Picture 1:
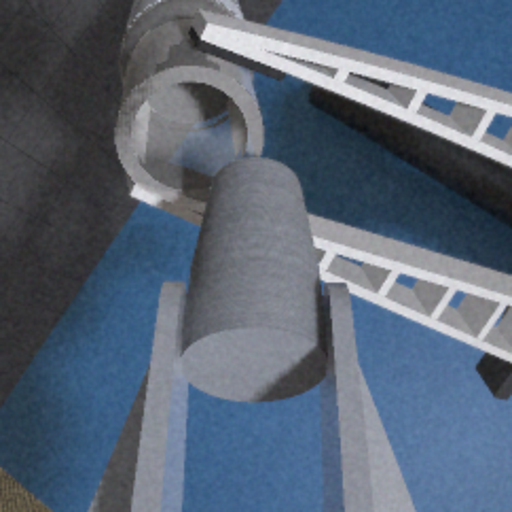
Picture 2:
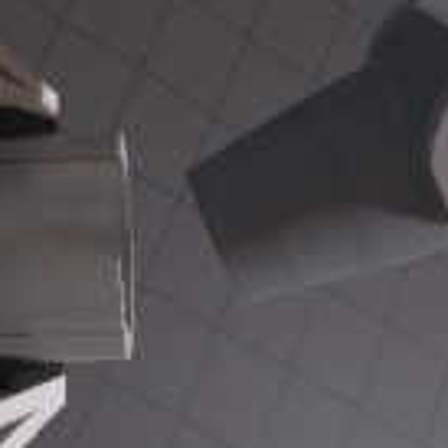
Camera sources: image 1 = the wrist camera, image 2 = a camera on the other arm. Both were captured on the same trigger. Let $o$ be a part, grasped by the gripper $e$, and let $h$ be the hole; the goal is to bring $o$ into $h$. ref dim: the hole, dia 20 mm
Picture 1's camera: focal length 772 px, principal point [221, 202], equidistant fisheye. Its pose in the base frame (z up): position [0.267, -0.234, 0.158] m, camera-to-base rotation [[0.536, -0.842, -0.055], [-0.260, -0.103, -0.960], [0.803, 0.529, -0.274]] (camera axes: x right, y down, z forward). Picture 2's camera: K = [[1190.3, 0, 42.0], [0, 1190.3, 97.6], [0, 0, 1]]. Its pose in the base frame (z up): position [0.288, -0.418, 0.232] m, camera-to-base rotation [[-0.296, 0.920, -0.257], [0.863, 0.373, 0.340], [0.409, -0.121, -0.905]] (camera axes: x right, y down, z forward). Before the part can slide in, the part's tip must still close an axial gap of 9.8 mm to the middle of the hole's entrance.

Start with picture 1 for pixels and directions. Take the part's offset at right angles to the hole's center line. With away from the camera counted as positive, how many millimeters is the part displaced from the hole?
7 mm
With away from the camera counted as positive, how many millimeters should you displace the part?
-7 mm
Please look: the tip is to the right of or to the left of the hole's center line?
right
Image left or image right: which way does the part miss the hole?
Image right
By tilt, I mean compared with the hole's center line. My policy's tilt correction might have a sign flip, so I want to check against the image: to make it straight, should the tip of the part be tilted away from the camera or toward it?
The tip should be tilted away from the camera.
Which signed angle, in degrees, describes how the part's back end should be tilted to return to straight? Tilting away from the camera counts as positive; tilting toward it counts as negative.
-21°
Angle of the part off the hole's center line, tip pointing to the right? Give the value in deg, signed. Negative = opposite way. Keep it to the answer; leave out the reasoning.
7
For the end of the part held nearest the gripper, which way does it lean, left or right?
left
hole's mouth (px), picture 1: [189, 137]
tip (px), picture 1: [255, 189]
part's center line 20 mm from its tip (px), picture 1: [254, 289]
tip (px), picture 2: [215, 236]
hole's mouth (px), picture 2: [125, 244]
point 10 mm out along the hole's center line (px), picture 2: [214, 242]
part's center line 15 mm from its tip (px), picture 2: [352, 177]
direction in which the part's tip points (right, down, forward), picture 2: [-0.90, 0.41, 0.15]
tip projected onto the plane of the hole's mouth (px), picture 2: [118, 239]
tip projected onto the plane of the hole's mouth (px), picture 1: [250, 165]
